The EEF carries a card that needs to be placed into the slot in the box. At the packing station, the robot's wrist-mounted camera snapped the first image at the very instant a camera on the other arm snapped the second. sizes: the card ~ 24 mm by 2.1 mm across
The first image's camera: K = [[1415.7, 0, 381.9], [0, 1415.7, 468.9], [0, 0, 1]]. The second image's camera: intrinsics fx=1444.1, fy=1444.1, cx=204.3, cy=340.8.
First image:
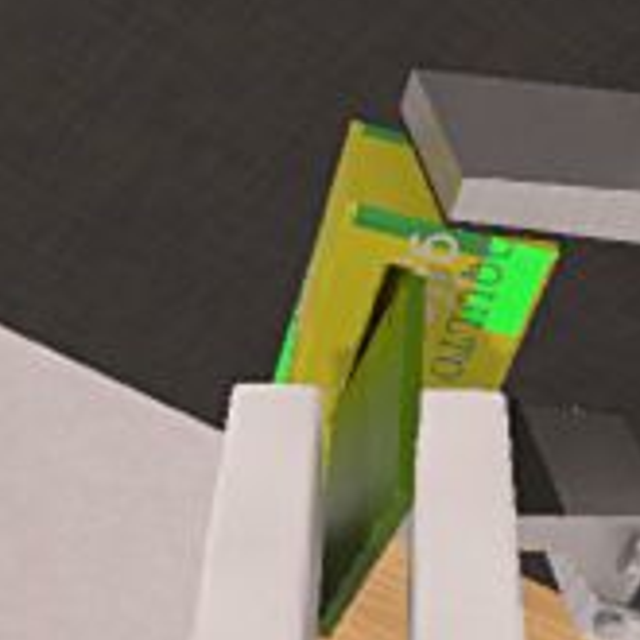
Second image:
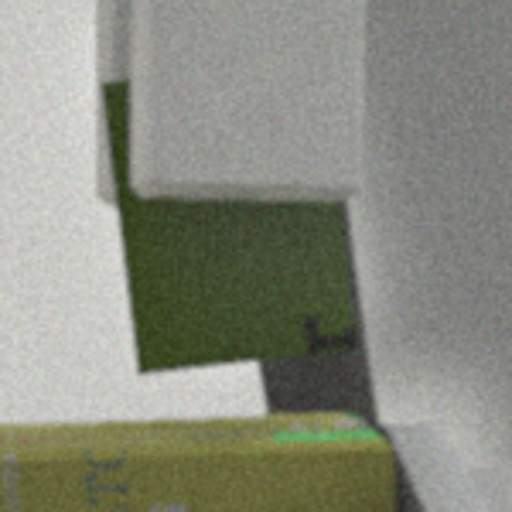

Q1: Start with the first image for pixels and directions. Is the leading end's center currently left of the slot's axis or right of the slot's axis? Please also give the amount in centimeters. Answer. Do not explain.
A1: 0.07 cm right
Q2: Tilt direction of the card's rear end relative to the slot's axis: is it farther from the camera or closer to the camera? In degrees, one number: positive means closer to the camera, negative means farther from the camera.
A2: -5
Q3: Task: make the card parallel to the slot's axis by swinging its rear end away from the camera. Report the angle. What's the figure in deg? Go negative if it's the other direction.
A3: -5
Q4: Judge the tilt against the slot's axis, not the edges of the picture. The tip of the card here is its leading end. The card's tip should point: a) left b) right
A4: a
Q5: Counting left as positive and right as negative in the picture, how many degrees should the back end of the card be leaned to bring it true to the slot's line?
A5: -2°
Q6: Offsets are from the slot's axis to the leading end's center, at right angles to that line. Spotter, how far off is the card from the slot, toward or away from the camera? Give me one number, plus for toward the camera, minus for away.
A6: +5.5 mm
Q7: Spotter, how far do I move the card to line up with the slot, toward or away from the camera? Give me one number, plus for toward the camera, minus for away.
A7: -5.5 mm
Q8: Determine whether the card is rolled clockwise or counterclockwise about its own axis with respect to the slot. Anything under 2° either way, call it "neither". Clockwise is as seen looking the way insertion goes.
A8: clockwise
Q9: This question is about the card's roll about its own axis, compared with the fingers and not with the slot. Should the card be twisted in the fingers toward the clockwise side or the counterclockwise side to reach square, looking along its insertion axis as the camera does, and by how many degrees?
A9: the counterclockwise side, 20 degrees
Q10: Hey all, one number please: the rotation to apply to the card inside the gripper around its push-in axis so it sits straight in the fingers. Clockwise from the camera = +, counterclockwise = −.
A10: -20°
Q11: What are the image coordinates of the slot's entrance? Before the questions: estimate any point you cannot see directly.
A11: (370, 353)
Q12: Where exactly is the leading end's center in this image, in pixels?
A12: (376, 349)
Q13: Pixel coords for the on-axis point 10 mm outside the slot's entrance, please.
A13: (368, 406)
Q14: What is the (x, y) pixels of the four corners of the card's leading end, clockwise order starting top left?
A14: (407, 269), (426, 275), (348, 421), (331, 416)
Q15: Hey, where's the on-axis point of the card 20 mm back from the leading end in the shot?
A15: (367, 480)
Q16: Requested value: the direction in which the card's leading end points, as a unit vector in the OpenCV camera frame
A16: [0.04, -0.73, 0.68]
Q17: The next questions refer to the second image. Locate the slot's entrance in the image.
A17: (198, 424)
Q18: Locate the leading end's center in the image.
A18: (247, 362)
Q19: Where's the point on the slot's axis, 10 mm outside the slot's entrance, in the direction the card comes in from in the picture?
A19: (195, 333)
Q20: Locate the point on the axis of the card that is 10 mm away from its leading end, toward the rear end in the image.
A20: (236, 271)
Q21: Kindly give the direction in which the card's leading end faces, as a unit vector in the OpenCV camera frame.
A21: [0.12, 0.99, 0.06]
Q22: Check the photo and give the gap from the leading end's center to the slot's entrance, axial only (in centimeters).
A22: 0.66
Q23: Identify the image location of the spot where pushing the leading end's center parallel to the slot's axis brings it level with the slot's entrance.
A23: (248, 422)
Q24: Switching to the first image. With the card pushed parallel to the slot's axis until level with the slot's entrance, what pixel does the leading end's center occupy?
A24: (377, 315)
